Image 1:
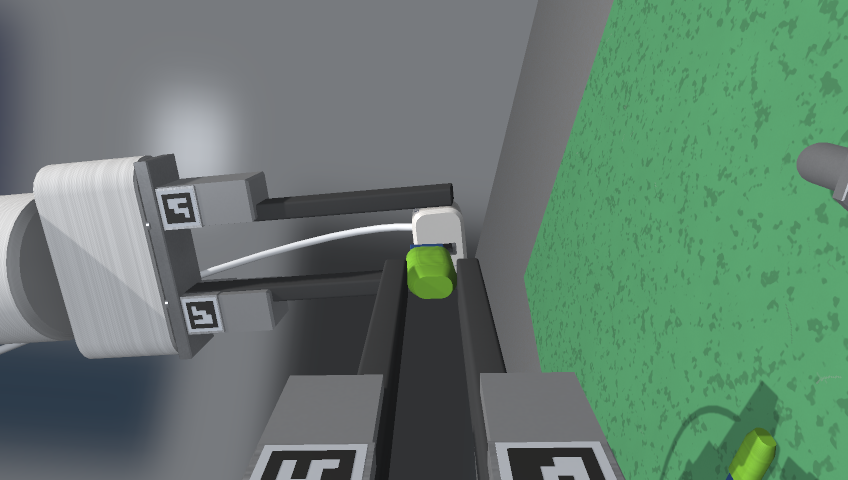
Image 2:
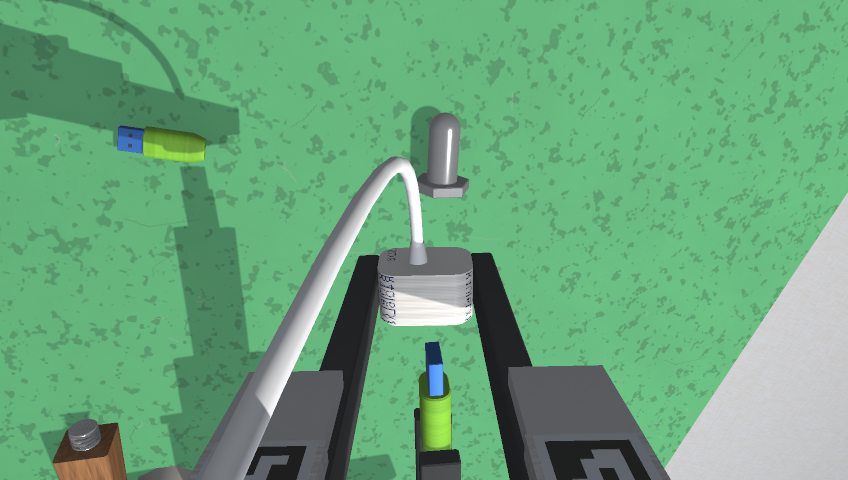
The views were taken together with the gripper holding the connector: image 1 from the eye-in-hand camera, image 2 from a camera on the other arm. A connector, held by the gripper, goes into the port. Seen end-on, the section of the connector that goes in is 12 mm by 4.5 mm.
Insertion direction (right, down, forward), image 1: [-0.01, -0.27, 0.96]
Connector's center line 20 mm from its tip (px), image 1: (429, 266)

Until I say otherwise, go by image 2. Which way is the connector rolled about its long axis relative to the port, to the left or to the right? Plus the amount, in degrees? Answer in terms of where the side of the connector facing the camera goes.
5° right
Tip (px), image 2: (433, 352)
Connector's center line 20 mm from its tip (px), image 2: (434, 403)

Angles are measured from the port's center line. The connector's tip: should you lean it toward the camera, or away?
away

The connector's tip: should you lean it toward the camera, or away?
away
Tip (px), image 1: (426, 249)
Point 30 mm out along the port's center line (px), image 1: (443, 275)
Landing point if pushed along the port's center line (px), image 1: (426, 241)
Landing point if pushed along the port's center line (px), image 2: (433, 319)

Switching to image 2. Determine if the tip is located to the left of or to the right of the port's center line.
Right

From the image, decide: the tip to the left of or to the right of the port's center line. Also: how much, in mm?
4.2 mm right
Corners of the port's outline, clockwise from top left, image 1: (423, 245), (455, 242), (457, 254), (425, 257)
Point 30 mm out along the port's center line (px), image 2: (421, 391)

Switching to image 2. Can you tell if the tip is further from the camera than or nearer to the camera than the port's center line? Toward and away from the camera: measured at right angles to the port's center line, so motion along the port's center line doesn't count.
Nearer
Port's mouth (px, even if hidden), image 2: (419, 311)
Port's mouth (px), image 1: (440, 250)
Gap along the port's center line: 11.7 mm

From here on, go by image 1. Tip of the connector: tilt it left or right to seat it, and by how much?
Right by 2°

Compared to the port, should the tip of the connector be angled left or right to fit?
Right.
